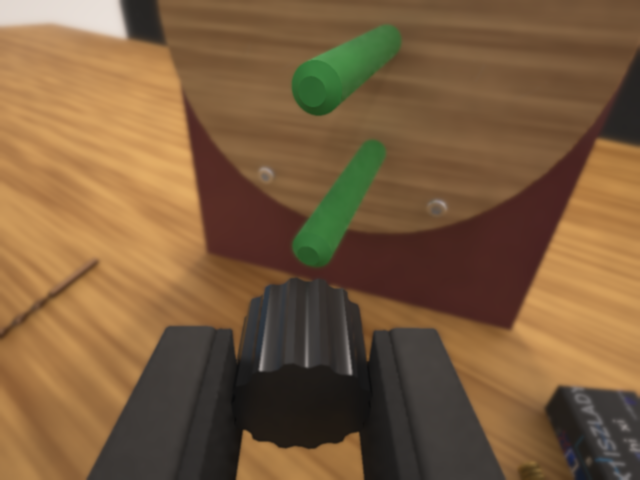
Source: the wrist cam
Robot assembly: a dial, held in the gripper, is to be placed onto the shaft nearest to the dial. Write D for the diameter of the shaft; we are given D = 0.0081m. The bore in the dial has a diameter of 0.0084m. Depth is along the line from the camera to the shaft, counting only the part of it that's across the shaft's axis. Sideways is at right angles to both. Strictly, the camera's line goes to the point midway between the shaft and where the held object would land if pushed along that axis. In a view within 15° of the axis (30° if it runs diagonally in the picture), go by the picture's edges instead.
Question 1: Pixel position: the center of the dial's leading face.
(303, 322)
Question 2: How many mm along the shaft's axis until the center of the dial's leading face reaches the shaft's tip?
14.4 mm
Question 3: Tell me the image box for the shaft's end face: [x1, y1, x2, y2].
[297, 246, 318, 265]
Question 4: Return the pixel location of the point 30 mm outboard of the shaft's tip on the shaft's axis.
(226, 386)
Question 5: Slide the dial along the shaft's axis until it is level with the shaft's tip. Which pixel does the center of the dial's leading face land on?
(330, 269)
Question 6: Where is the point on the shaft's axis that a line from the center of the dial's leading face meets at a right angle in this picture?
(276, 306)
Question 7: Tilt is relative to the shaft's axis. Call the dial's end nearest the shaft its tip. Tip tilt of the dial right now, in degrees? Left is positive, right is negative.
+19°
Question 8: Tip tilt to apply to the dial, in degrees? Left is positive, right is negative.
-19°
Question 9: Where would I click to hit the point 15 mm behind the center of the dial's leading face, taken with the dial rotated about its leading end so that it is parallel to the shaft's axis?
(261, 402)
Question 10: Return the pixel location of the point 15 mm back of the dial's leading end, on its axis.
(301, 408)
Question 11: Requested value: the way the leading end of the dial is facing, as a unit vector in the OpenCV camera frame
[-0.03, -0.55, 0.83]
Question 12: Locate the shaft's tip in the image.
(308, 255)
